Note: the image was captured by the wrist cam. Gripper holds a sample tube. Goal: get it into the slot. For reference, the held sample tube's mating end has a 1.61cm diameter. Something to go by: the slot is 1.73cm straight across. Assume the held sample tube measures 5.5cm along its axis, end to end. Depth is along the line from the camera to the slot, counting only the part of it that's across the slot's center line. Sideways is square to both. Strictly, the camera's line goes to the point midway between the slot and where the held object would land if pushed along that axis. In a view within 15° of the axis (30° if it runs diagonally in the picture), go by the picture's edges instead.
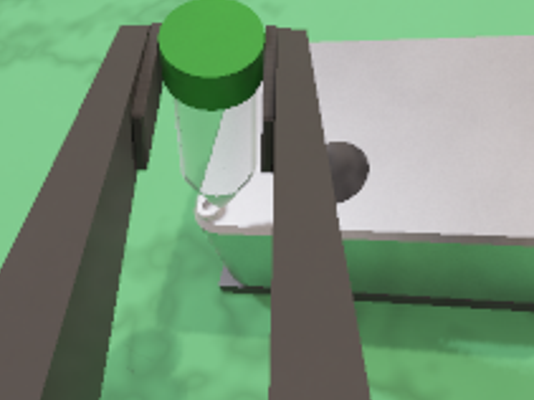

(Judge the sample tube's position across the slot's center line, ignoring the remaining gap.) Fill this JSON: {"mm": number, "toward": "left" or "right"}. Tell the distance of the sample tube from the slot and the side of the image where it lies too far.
{"mm": 25.1, "toward": "left"}
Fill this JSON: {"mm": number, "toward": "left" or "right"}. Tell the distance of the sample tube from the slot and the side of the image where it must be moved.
{"mm": 25.1, "toward": "right"}
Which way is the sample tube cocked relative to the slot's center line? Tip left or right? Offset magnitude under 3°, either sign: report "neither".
left
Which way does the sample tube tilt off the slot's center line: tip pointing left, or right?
left
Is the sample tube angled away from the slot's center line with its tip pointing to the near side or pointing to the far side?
far side
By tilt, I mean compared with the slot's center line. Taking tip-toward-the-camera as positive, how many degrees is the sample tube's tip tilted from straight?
-9 degrees
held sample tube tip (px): [220, 199]
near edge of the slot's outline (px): [348, 199]
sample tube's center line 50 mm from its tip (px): [212, 54]
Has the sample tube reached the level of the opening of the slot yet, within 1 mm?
no
